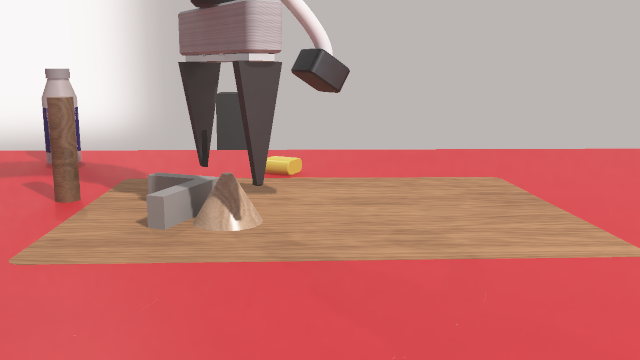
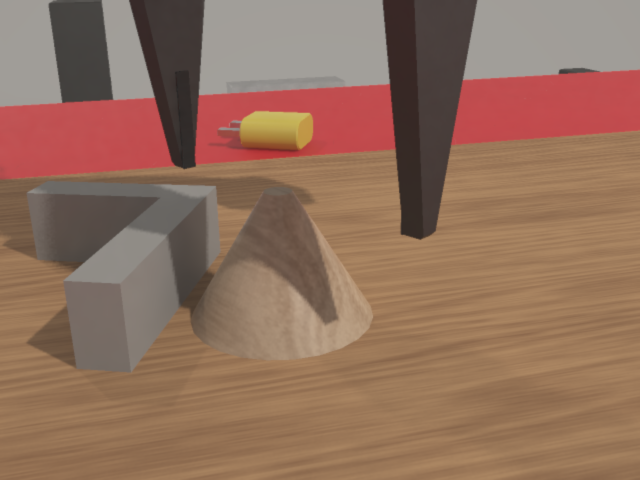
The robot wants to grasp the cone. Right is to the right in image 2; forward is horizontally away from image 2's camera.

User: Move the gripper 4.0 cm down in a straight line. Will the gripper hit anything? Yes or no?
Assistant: Yes
